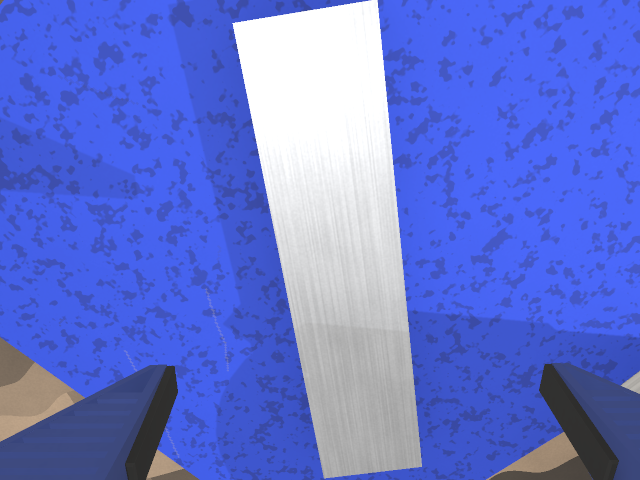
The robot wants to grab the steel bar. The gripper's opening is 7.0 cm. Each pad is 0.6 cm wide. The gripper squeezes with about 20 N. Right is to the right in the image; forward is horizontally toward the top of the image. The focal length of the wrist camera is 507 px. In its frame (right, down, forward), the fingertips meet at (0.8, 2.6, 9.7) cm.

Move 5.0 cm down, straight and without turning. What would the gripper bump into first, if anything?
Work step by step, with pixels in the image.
Path of the gripper's tip: (359, 377) to (345, 263)
Height above the table: 7.0 cm to 2.0 cm
Nothing is in the way.
Answer: Nothing
